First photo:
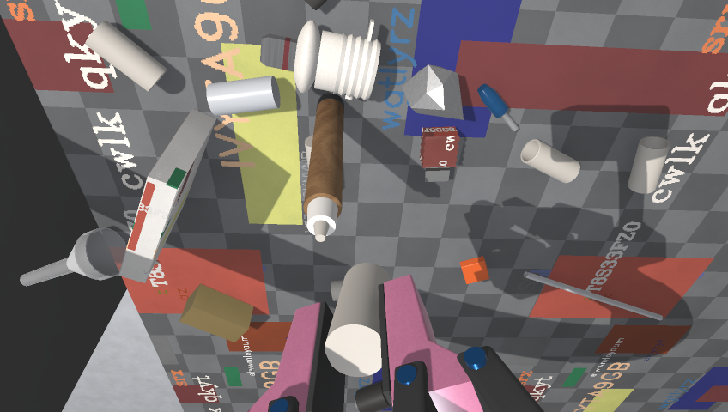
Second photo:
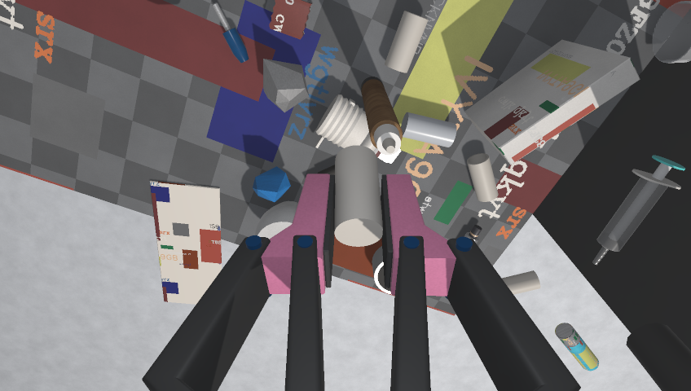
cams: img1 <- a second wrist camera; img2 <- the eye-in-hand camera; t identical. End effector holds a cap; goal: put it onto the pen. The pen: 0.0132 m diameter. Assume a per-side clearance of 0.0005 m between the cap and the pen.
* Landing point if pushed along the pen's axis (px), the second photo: (354, 138)
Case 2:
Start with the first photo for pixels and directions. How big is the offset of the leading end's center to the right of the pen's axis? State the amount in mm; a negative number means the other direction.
18.1
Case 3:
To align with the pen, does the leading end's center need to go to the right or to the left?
Left
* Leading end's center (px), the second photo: (356, 160)
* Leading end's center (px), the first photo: (367, 284)
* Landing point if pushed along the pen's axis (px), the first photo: (365, 235)
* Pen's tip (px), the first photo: (320, 238)
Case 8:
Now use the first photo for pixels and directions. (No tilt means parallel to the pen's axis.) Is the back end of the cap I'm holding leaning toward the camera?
Yes.
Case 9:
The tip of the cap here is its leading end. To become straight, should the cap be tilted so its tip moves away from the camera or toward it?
It should be tilted so its tip moves toward the camera.
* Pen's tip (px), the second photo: (390, 149)
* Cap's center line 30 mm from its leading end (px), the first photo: (358, 337)
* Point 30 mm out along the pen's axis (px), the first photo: (315, 298)
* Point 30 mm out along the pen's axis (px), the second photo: (398, 177)
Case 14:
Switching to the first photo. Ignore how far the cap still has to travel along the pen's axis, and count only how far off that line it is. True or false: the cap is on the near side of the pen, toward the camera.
True
